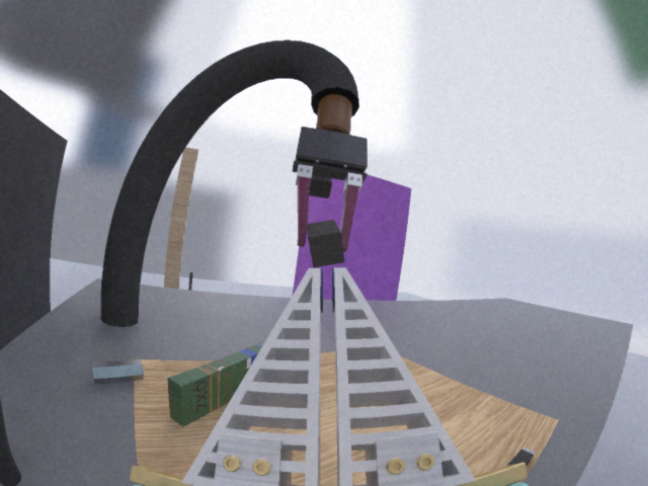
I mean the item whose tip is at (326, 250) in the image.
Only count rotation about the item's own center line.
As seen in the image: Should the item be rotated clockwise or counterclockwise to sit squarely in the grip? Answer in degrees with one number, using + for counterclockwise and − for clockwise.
-18
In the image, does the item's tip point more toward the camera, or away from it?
Toward
